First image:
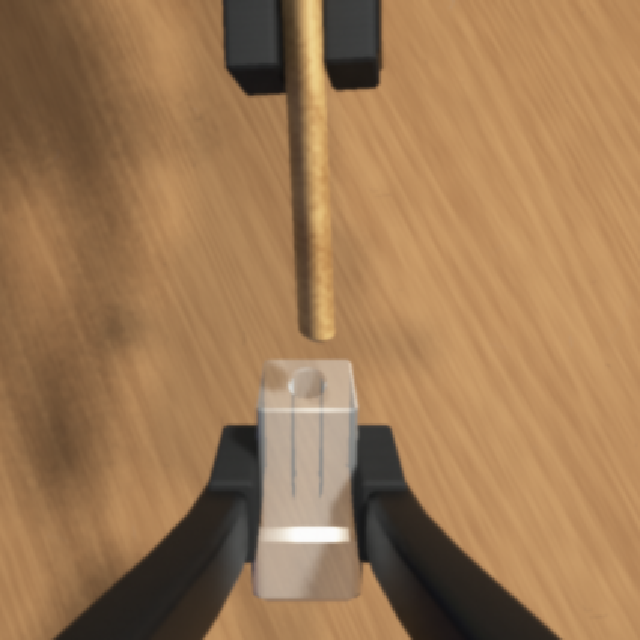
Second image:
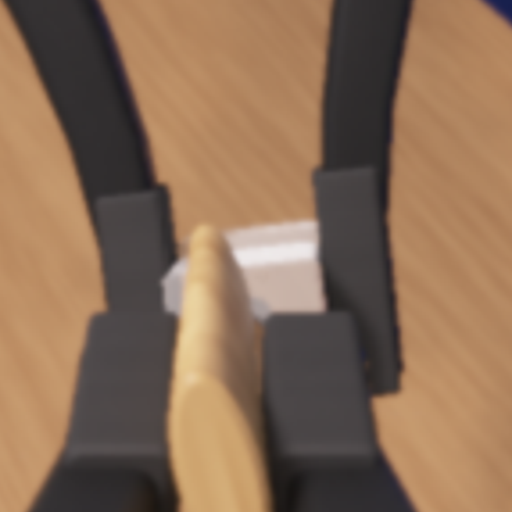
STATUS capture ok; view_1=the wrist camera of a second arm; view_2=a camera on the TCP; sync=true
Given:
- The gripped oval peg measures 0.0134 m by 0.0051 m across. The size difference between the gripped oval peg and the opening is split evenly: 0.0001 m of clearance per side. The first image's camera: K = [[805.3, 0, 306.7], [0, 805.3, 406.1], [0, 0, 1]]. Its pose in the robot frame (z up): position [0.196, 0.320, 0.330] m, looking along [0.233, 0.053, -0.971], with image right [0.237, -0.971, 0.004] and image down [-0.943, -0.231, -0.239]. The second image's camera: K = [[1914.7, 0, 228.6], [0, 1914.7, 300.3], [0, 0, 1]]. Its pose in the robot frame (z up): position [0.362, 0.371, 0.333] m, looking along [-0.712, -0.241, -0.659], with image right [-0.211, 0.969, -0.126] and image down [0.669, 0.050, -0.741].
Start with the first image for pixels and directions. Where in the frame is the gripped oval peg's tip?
(316, 333)
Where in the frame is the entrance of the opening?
(307, 382)
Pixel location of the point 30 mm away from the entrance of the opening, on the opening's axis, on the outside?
(307, 197)
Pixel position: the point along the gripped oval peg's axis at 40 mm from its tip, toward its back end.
(303, 40)
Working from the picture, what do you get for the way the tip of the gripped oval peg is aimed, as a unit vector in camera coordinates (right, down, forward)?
[0.05, 0.95, 0.30]
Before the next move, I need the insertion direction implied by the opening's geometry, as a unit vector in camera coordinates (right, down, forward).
[0.00, 0.93, 0.37]
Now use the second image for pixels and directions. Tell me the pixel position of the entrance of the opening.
(253, 384)
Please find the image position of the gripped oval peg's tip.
(221, 293)
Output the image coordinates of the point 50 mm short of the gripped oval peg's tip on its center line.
(221, 417)
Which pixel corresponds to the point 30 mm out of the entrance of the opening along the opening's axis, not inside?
(239, 437)
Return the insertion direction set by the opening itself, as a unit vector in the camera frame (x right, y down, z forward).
[0.05, -0.10, 0.99]
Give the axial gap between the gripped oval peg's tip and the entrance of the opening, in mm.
11.5 mm
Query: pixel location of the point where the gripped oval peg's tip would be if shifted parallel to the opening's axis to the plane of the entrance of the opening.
(228, 281)
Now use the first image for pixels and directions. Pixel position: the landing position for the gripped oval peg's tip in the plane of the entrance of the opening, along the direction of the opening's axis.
(315, 405)
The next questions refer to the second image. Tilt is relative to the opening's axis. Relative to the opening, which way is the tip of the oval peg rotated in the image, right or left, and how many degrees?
Left, 3 degrees
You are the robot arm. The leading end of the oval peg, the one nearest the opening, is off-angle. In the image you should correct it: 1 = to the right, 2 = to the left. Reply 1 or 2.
1
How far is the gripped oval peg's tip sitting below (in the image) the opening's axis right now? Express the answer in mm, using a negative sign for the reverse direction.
-10.3
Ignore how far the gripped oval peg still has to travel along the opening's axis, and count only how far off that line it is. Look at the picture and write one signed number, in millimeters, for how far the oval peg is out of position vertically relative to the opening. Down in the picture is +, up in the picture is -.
-10.3 mm
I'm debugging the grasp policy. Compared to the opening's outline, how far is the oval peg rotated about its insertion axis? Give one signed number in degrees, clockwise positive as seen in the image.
-8°
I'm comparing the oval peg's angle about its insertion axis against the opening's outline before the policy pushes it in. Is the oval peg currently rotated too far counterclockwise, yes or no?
Yes.
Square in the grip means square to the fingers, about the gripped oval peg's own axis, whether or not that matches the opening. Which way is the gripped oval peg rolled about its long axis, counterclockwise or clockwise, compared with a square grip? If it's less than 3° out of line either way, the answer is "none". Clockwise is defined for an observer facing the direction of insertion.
counterclockwise
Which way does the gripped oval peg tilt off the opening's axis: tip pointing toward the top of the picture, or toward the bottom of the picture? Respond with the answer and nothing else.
up
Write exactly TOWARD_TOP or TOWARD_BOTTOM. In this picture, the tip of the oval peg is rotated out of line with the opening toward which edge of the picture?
TOWARD_TOP
